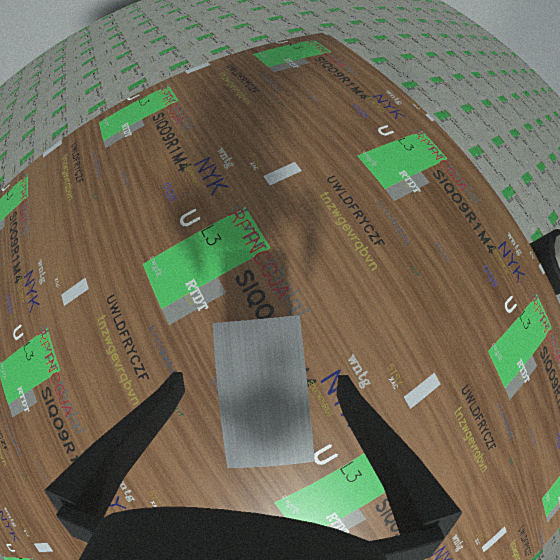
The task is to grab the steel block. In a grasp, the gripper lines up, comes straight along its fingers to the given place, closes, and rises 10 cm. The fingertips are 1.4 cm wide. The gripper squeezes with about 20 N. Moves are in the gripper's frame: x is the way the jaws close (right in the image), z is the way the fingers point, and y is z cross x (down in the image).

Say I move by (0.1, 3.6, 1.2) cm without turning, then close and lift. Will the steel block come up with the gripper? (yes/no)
no

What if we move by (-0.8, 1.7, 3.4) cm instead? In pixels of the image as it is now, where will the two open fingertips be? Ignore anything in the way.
(189, 379) and (313, 382)

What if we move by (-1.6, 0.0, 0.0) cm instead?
(158, 380) and (308, 386)

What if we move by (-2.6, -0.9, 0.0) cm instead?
(141, 365) and (291, 373)

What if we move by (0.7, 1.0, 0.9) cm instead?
(201, 390) and (345, 391)
